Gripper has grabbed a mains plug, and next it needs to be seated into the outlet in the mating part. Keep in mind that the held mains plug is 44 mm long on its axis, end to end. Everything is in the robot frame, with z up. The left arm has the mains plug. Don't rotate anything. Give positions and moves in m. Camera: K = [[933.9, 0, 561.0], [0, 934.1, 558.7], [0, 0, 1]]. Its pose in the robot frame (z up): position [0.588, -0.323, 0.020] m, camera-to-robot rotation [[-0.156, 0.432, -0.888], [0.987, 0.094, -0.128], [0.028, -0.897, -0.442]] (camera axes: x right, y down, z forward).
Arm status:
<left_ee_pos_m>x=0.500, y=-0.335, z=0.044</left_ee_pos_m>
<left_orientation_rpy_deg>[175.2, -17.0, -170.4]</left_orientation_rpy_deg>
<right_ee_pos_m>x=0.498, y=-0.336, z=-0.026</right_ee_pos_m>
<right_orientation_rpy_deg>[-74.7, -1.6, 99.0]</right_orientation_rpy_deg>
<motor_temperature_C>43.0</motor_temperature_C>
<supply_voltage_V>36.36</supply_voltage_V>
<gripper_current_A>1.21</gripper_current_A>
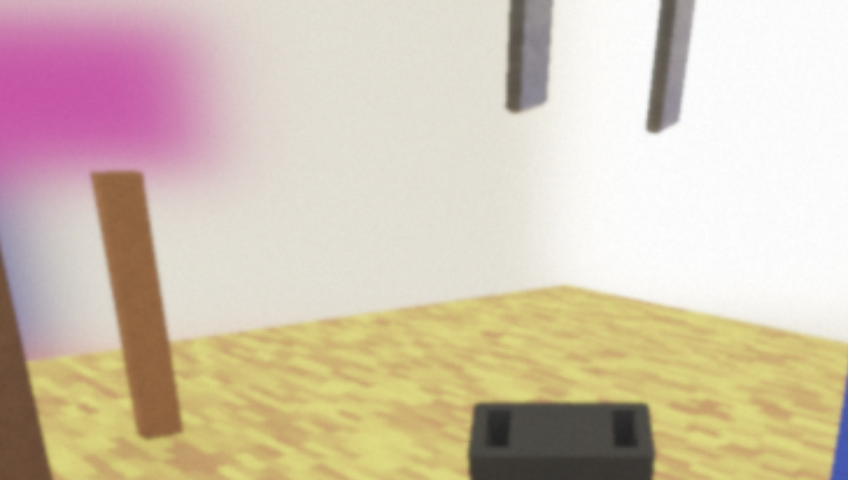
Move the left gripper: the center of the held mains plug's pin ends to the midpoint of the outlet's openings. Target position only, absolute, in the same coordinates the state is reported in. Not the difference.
x=0.501, y=-0.337, z=0.016
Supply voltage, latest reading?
36.36 V
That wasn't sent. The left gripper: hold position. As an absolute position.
x=0.500, y=-0.335, z=0.044
